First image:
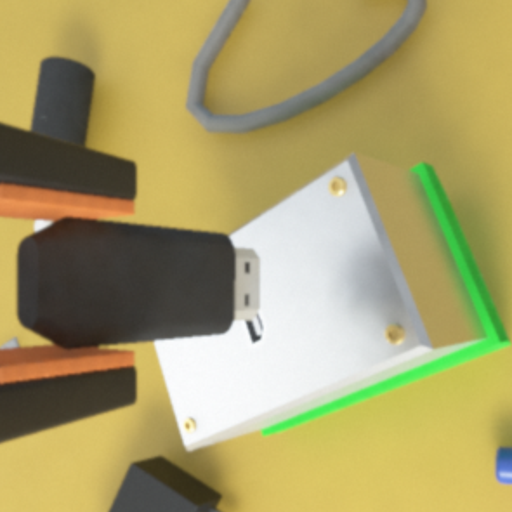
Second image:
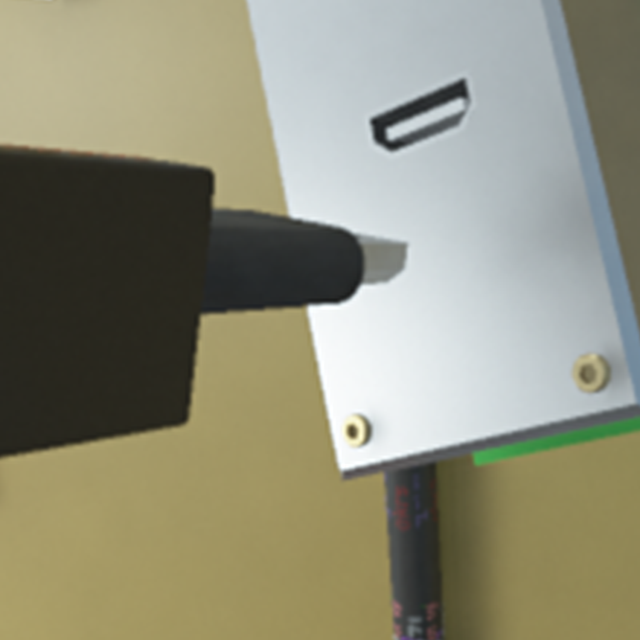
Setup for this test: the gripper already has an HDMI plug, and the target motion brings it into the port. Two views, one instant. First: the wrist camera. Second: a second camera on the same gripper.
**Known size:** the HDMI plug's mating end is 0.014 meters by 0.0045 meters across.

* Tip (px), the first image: [252, 284]
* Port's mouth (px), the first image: [249, 311]
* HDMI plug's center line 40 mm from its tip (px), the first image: [74, 282]
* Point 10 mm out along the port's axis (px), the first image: [220, 313]
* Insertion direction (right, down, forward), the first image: [0.56, 0.00, 0.83]
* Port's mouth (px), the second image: [420, 119]
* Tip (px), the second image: [353, 254]
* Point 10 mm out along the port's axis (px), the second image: [365, 110]
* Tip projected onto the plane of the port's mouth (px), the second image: [449, 254]
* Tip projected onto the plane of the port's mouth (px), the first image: [302, 284]
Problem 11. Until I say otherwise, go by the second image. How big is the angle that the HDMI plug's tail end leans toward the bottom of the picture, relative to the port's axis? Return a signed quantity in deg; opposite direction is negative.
1.1
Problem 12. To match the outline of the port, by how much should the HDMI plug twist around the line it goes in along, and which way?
Anticlockwise, 23.9°.
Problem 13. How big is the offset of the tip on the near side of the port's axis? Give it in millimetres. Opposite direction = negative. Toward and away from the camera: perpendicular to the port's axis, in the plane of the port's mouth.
5.7
